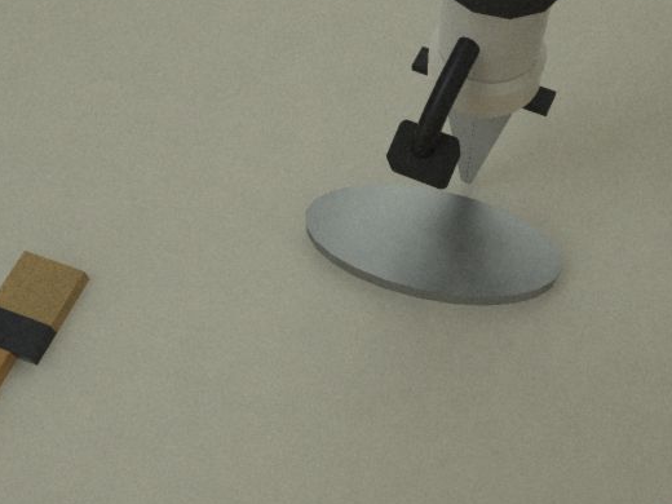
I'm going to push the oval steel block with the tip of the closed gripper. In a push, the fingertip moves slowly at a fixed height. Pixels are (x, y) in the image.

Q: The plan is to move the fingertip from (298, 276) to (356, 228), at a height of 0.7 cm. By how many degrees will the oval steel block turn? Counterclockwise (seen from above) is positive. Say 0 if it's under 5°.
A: -13
